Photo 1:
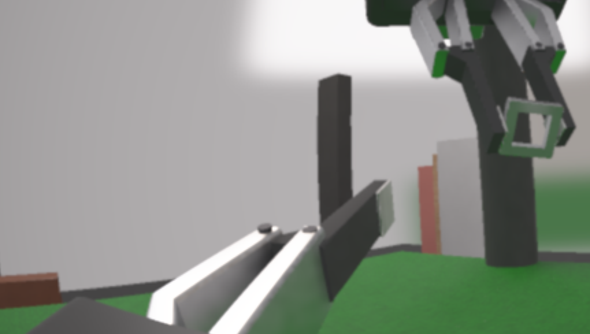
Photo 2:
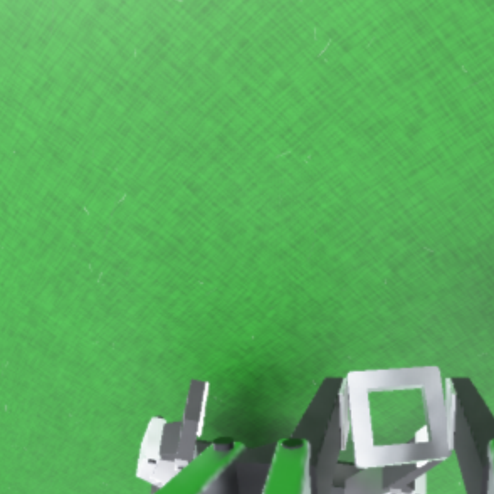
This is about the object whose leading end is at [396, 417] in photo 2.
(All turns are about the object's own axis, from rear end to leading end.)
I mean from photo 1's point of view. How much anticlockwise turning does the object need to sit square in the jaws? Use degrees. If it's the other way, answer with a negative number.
+7

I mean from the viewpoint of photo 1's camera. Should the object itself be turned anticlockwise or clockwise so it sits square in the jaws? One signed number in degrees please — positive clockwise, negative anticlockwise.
-7
